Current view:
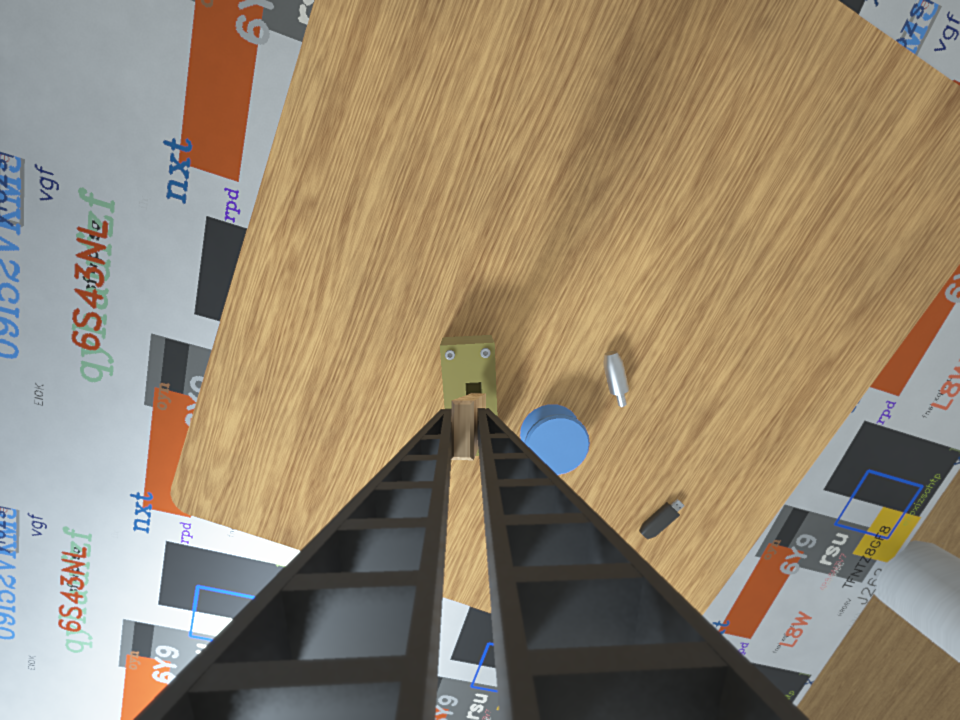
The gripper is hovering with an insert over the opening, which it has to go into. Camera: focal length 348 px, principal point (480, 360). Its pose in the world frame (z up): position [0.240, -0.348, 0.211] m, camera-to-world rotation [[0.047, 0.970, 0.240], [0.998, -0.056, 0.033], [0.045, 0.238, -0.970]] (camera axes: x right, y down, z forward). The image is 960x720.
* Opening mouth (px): (474, 400)
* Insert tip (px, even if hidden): (478, 411)
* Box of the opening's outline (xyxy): [465, 382, 483, 418]
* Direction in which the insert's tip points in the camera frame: [0.07, 0.06, 1.00]
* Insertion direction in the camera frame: [-0.04, -0.24, 0.97]
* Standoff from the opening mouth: 9.7 mm
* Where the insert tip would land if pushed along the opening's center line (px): (478, 404)
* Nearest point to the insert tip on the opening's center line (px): (475, 406)
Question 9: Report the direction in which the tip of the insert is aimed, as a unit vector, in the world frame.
[0.30, 0.10, -0.95]
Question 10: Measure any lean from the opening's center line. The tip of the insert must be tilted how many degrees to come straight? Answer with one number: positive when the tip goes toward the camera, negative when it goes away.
+18°
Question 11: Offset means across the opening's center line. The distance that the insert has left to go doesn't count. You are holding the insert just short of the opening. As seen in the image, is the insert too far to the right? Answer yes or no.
Yes
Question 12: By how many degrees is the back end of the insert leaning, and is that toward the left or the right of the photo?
5°, toward the left.
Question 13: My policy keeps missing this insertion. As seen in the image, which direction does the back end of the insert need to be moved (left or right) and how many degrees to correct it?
Right, 5 degrees
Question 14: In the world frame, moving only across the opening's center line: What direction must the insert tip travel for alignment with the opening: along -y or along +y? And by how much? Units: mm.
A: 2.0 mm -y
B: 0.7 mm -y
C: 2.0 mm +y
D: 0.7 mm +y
A
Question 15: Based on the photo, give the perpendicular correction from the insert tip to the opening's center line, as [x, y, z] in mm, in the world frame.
[-3.0, -2.0, 0.0]
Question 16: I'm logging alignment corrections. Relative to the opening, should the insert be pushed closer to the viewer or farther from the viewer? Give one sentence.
It should be pushed closer to the viewer.
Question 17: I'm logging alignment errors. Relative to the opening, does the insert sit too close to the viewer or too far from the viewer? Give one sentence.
It sits too far from the viewer.
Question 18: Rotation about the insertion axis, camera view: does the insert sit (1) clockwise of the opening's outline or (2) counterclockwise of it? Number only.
1
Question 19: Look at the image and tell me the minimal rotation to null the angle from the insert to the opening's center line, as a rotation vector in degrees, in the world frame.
[-6, 18, 0]
